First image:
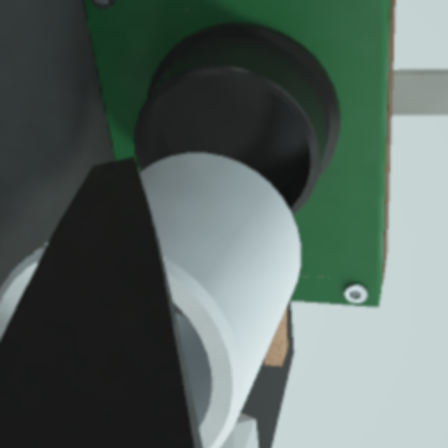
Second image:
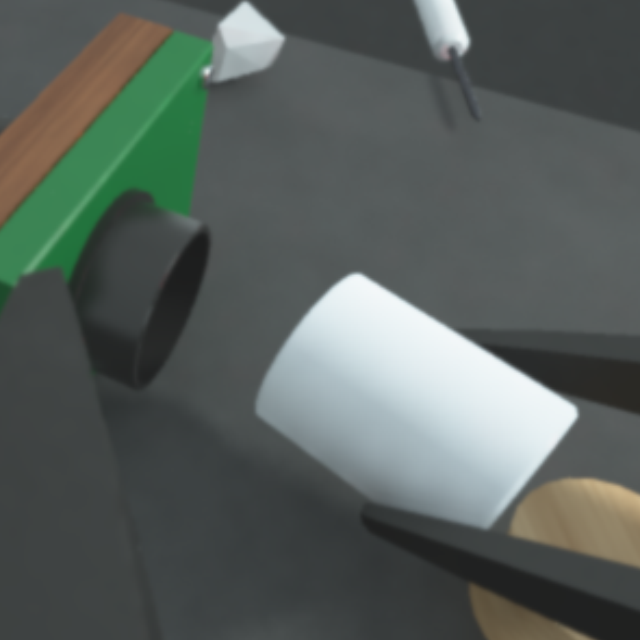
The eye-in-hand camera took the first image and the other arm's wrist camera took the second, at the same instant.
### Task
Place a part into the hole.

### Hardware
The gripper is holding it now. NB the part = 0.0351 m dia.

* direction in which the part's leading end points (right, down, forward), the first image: [0.31, -0.37, 0.88]
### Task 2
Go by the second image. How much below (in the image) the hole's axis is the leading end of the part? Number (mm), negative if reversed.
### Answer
-3.5
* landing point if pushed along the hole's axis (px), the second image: (179, 294)
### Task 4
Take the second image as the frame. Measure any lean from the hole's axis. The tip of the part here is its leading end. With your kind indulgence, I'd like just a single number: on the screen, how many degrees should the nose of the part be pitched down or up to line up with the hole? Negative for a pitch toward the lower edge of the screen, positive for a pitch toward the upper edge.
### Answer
-12°
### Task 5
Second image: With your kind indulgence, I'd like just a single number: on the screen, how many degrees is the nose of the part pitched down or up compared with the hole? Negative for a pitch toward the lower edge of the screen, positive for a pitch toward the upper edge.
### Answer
+12°
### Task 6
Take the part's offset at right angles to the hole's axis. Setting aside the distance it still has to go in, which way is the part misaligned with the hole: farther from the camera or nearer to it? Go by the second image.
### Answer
Nearer
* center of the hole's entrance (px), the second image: (174, 309)
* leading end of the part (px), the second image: (310, 347)
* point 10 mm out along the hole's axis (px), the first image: (211, 182)
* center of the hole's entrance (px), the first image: (223, 156)
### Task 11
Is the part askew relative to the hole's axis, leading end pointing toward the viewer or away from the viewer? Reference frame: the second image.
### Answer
away
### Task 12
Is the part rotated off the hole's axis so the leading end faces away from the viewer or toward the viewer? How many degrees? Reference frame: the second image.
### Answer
away, 11 deg
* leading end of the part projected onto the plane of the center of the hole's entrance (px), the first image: (237, 166)
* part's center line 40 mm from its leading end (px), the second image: (488, 468)
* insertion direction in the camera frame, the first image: [0.29, -0.61, 0.74]
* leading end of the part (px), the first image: (201, 250)
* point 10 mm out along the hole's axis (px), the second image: (216, 327)
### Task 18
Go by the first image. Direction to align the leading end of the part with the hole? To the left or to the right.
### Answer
left
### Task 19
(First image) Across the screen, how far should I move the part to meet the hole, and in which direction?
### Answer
3.5 mm to the left
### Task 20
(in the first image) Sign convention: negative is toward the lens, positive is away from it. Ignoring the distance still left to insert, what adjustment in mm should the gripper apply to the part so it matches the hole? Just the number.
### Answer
-0.8
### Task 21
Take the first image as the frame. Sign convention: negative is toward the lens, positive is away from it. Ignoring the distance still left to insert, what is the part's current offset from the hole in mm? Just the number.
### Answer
0.8
